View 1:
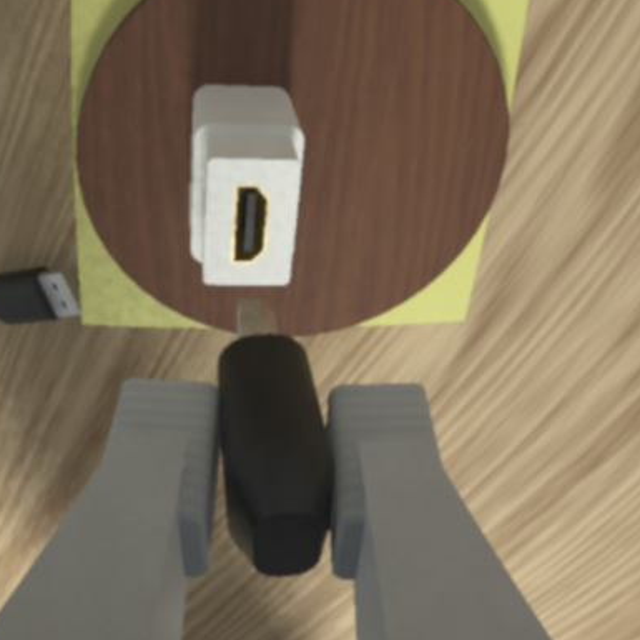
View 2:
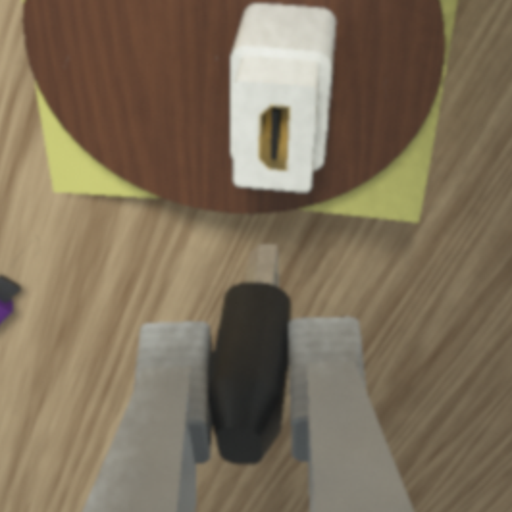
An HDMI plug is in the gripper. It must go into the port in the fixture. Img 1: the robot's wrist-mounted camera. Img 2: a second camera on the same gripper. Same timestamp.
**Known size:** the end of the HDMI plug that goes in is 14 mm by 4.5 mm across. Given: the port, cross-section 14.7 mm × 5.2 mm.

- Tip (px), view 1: [255, 343]
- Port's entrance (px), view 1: [250, 225]
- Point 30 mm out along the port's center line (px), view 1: [268, 335]
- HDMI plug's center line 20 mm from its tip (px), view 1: [272, 450]
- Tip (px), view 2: [265, 273]
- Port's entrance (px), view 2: [273, 138]
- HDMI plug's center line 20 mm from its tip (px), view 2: [250, 370]
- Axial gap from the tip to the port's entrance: 35.2 mm
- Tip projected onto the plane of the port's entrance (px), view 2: [285, 151]
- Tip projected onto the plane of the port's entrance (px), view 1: [237, 210]
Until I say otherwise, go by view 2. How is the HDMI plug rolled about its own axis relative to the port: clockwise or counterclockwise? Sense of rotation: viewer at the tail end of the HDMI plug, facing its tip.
Counterclockwise
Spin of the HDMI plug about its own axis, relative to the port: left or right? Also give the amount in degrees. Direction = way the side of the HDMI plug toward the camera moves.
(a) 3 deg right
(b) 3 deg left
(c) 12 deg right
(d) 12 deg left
b
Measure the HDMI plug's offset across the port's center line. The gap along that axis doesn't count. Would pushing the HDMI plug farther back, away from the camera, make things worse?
Yes
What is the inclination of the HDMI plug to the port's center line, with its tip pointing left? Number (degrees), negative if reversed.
1
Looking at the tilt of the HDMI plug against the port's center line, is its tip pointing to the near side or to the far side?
Near side
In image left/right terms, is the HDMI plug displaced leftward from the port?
No
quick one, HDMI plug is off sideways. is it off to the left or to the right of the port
to the right
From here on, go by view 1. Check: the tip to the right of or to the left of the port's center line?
Left
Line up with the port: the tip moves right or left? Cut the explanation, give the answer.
Right
